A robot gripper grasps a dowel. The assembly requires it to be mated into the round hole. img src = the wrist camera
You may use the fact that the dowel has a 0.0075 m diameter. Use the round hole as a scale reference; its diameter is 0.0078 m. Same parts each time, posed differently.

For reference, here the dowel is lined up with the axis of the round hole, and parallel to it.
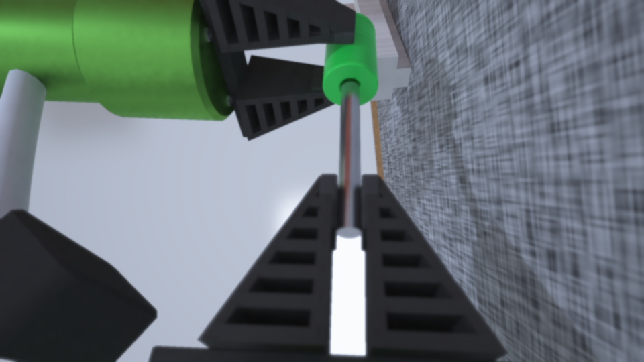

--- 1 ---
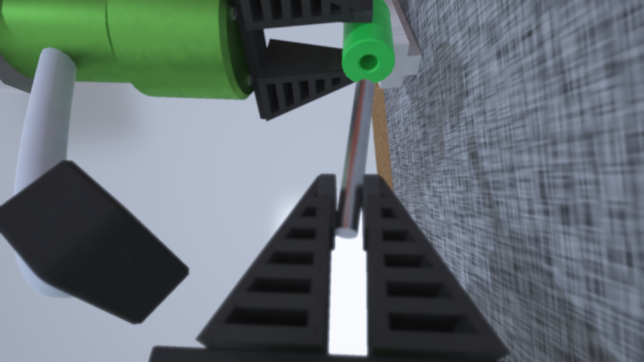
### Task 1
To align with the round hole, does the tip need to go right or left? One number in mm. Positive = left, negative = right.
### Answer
-1.7

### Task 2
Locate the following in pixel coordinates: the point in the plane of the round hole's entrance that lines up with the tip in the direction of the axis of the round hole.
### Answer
(364, 62)

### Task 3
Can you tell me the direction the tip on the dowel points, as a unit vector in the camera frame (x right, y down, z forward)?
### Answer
[0.15, -0.82, 0.55]

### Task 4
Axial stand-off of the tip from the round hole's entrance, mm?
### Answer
16.1 mm

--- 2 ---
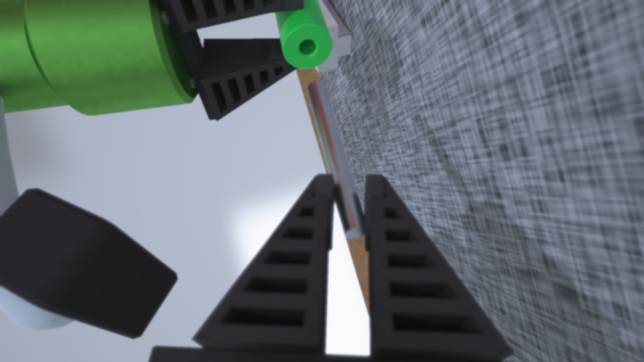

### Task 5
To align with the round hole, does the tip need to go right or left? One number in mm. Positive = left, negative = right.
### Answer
-1.0

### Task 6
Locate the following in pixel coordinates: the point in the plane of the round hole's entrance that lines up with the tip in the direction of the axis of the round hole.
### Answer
(305, 47)

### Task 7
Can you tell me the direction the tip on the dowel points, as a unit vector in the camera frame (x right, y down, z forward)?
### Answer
[-0.19, -0.81, 0.55]

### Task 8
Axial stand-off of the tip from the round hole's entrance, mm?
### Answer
28.0 mm

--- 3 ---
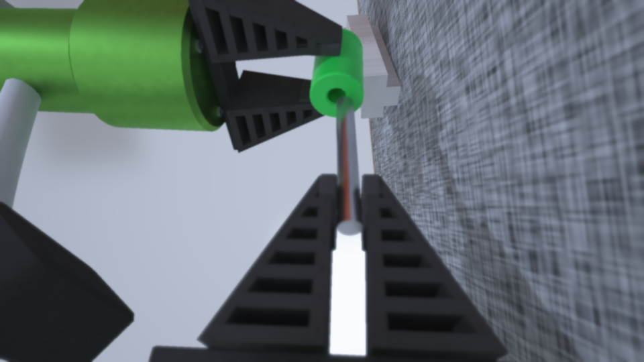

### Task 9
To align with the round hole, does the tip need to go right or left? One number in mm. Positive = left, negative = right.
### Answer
+3.5

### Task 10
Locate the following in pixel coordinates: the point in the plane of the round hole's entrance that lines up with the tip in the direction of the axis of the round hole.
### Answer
(344, 102)

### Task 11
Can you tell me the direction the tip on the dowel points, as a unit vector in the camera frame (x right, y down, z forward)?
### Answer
[0.02, -0.71, 0.70]

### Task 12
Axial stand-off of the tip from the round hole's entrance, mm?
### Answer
0.8 mm

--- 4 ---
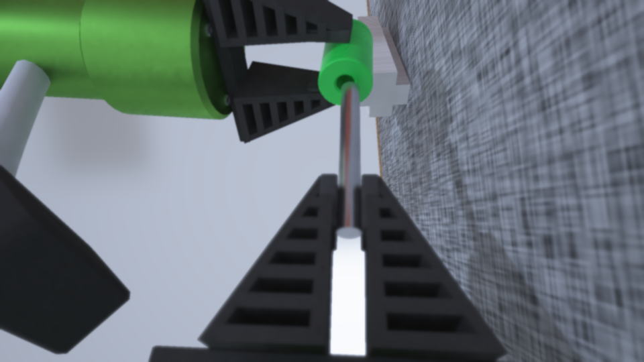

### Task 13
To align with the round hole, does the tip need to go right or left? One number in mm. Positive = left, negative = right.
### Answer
+2.2

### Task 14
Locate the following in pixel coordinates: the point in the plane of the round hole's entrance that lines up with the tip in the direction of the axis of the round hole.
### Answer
(350, 84)

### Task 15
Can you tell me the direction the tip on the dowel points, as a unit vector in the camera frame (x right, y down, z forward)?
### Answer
[0.05, -0.81, 0.58]

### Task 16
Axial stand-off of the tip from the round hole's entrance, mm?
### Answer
3.4 mm

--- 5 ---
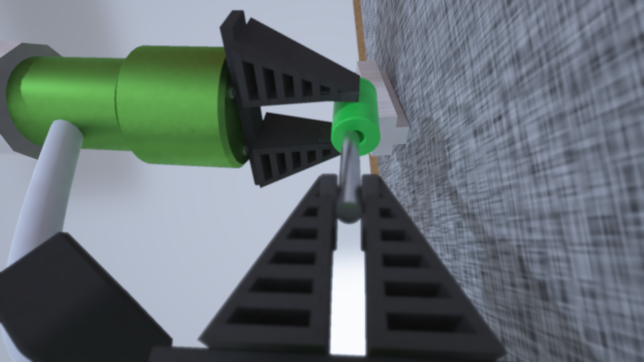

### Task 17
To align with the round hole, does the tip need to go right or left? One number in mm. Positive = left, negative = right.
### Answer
-2.3

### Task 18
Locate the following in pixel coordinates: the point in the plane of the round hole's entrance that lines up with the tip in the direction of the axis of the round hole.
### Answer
(350, 133)

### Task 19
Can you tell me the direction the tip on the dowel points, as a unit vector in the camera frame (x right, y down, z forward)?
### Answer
[0.08, -0.43, 0.90]

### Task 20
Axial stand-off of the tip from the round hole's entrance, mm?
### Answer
3.5 mm

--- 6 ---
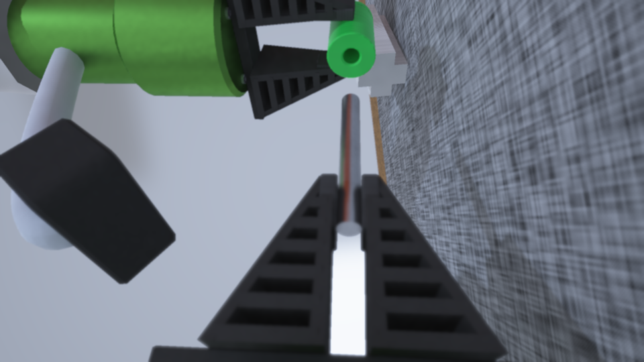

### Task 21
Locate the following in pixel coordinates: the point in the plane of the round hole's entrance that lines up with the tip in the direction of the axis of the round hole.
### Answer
(351, 65)

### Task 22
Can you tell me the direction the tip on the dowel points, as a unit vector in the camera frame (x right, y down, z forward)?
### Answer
[0.06, -0.73, 0.68]

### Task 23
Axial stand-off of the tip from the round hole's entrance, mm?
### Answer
28.6 mm

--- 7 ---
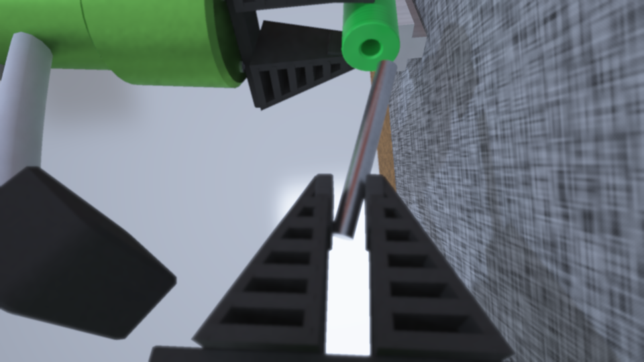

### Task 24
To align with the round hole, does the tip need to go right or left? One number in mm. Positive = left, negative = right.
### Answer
+5.7

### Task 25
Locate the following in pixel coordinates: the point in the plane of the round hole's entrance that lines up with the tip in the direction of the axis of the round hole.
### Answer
(385, 45)

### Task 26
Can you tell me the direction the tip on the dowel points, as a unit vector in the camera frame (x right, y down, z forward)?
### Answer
[0.27, -0.91, 0.30]

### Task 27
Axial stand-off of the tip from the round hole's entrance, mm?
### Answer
12.0 mm
